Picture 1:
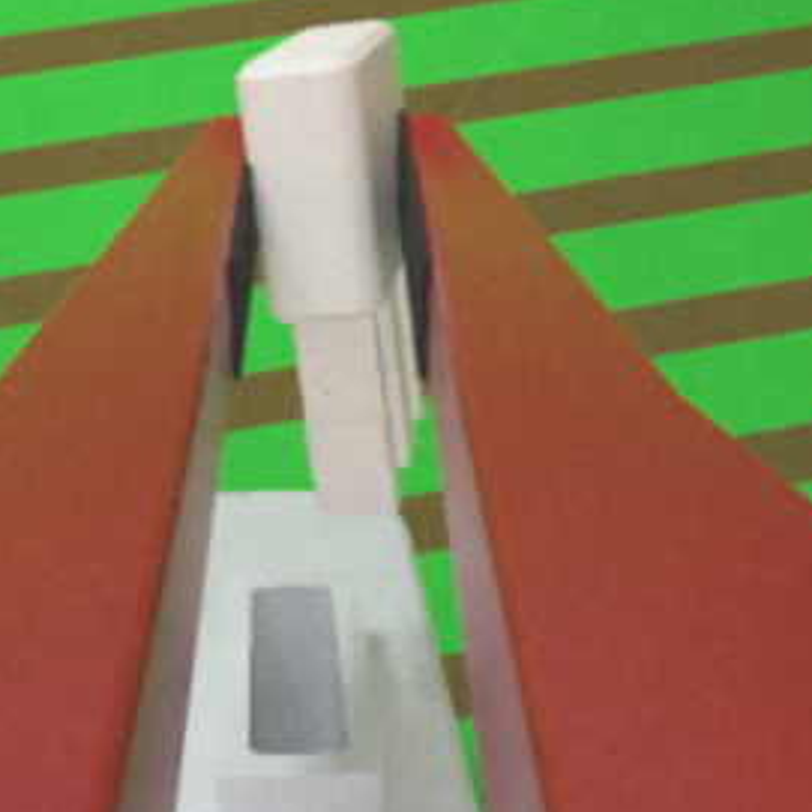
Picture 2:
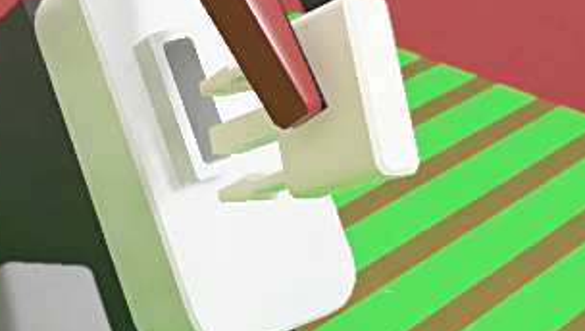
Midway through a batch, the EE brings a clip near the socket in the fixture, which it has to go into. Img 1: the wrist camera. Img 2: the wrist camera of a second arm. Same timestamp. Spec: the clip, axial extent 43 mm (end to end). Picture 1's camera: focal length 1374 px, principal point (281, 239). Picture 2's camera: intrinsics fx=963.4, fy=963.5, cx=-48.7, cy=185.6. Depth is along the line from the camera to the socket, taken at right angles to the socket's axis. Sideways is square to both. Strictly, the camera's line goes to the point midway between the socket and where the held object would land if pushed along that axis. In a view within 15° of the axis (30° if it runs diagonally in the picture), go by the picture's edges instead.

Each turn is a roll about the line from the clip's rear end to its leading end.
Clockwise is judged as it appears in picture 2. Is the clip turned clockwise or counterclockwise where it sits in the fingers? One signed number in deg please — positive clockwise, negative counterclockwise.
+9

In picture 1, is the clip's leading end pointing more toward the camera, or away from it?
Away
